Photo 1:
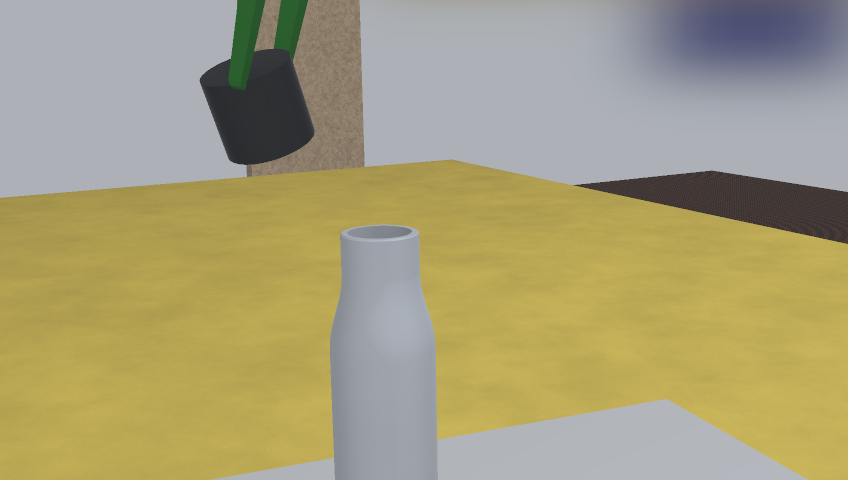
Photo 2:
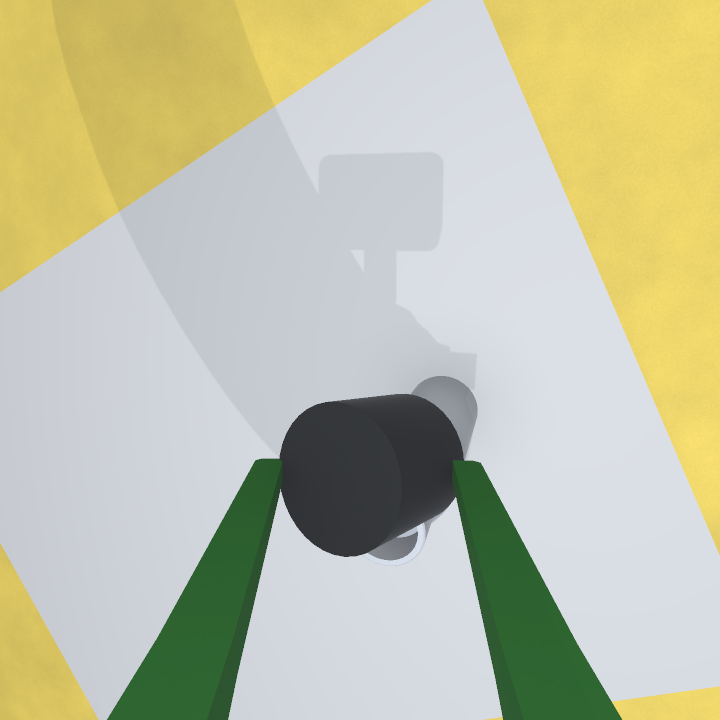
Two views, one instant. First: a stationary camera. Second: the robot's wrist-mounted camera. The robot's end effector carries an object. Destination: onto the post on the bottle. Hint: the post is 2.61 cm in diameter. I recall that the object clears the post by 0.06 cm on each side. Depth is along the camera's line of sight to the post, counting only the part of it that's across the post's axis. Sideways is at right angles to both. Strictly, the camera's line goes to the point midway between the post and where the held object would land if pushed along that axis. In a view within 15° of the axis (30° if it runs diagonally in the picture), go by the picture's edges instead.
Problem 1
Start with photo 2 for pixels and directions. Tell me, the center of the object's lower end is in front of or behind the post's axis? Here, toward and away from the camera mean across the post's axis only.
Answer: in front
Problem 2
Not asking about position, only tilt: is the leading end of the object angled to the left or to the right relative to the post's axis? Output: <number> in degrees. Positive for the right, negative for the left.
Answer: 21
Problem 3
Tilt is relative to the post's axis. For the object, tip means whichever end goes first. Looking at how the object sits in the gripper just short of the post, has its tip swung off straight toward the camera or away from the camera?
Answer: Its tip has swung 3° away from the camera.
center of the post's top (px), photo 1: (379, 231)
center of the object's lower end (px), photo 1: (271, 143)
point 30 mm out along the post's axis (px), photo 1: (377, 141)
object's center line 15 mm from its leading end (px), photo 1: (257, 103)
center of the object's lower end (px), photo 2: (405, 457)
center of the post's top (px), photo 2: (384, 529)
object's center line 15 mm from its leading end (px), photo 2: (371, 467)
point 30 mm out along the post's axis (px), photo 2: (355, 589)
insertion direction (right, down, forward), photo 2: [0.29, -0.23, 0.93]
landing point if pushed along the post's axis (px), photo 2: (426, 418)
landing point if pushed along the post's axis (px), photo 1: (275, 224)
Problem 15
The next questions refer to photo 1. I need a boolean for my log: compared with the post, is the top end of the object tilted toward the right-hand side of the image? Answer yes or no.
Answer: no
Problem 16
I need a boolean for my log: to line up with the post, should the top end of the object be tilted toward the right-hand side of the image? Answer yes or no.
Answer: yes
